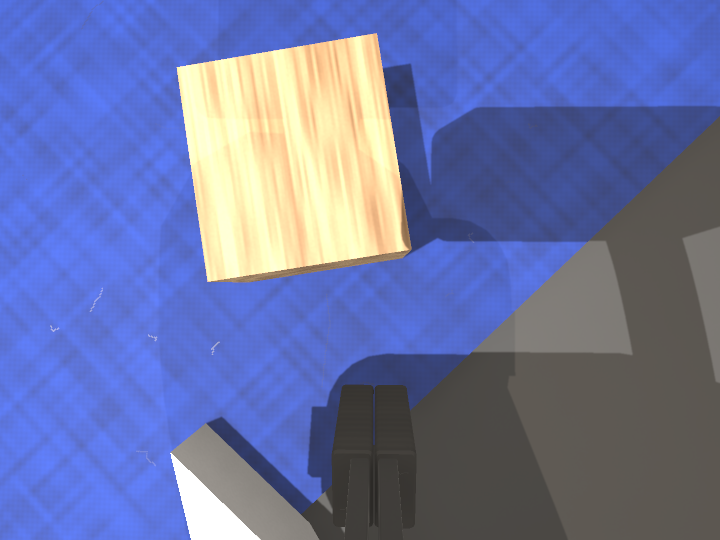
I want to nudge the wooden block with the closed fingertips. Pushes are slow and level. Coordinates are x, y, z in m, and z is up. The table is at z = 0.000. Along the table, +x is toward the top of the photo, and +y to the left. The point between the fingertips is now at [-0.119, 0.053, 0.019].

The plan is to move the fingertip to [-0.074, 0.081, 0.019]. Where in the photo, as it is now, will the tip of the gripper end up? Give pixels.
[271, 245]

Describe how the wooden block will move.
It slides, and turns clockwise by about 15° (seen from above).
